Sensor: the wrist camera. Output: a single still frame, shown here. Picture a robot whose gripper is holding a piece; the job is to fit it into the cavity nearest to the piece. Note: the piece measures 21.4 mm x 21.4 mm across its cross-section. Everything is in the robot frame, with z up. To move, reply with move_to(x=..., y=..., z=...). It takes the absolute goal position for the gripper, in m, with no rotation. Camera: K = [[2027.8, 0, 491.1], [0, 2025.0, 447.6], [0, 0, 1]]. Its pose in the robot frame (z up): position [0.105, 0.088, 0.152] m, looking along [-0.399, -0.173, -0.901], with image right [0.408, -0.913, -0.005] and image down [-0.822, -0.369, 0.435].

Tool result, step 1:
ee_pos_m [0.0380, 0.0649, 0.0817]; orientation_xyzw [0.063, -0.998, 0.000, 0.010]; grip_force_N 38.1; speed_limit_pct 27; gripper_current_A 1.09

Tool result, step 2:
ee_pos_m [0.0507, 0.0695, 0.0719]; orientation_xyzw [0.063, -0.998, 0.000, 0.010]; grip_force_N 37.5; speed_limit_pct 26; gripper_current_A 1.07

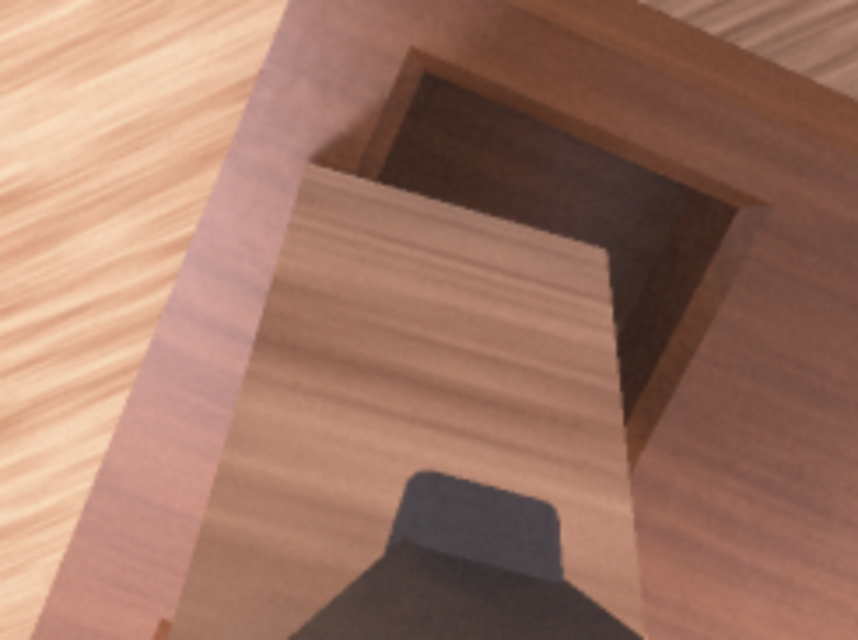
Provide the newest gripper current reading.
1.07 A
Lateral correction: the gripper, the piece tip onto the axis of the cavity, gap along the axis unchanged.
move_to(x=0.0565, y=0.0645, z=0.0719)
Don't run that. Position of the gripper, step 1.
[0.0380, 0.0649, 0.0817]
